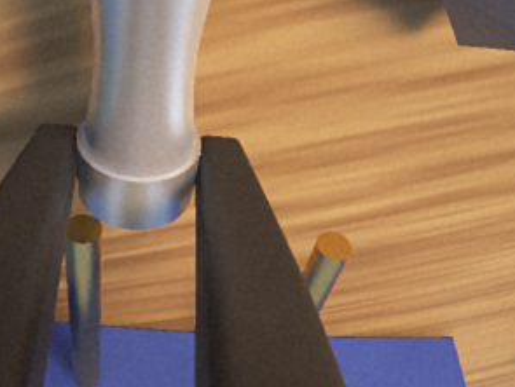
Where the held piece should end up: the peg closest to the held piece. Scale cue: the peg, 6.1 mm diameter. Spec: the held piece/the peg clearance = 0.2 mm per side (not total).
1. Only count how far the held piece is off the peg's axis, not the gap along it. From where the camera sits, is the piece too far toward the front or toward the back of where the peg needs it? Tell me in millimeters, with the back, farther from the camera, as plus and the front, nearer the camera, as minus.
-2 mm

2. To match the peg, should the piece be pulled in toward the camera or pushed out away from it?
Pushed out

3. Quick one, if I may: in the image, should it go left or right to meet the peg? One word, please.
left

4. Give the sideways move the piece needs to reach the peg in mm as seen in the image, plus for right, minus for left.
-7 mm
